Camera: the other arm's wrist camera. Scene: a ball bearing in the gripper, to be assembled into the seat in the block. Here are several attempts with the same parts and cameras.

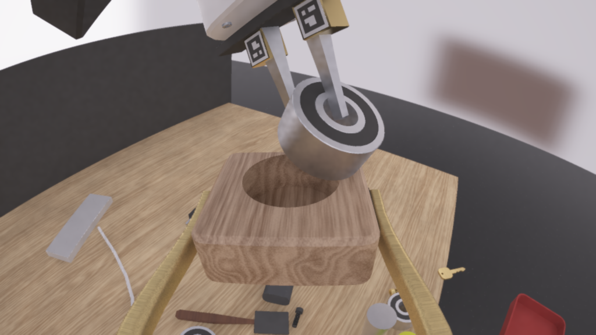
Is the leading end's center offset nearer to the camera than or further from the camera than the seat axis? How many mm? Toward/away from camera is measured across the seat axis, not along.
Further, 13 mm
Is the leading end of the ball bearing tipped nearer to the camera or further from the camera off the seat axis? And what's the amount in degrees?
Further, 24.2°

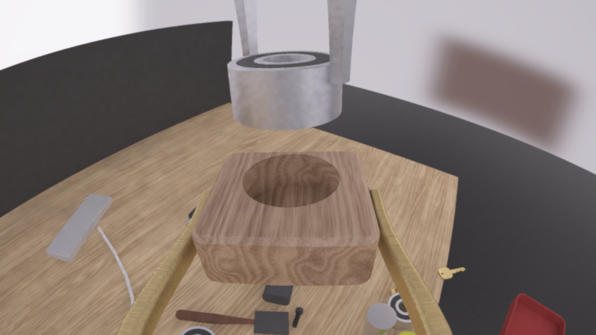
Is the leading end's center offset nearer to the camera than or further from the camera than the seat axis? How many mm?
0 mm
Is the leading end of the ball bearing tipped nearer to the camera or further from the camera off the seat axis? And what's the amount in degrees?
0.0°

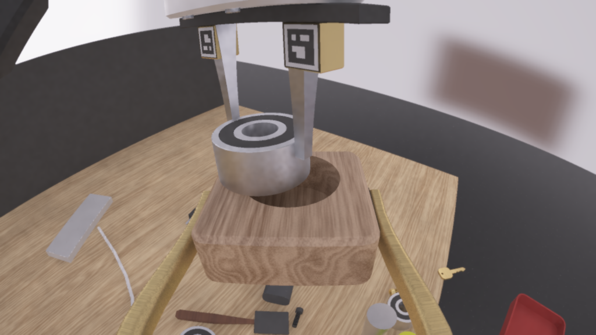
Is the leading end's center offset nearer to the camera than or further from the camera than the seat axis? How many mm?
Further, 9 mm
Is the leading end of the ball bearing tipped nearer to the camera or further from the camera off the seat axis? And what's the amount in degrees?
Nearer, 0.4°

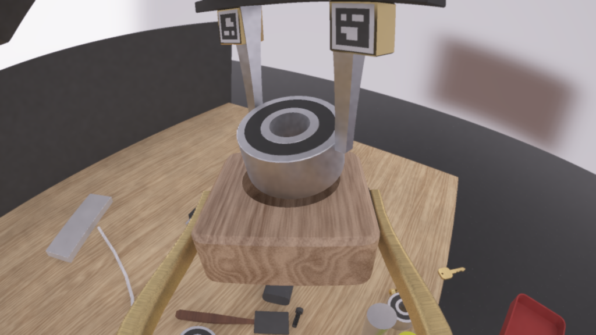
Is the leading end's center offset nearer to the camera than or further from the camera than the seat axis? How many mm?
Further, 2 mm
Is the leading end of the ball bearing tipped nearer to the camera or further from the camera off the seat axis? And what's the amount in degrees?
Further, 14.2°

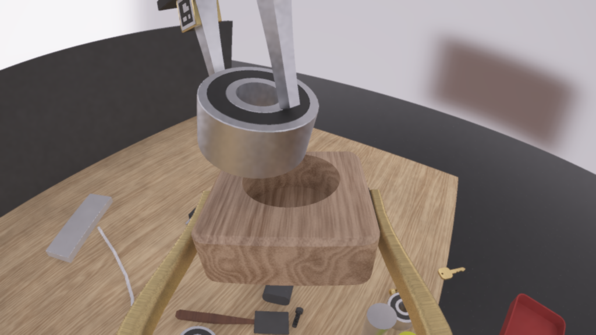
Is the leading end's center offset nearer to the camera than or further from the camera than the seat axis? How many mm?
Nearer, 6 mm
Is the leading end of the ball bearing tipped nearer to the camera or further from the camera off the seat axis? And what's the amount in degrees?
Further, 15.0°

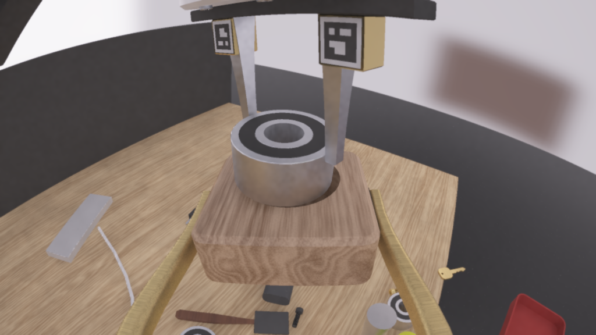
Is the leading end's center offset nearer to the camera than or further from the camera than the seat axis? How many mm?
Nearer, 1 mm
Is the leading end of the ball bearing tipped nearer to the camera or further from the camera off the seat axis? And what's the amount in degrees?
Further, 6.0°
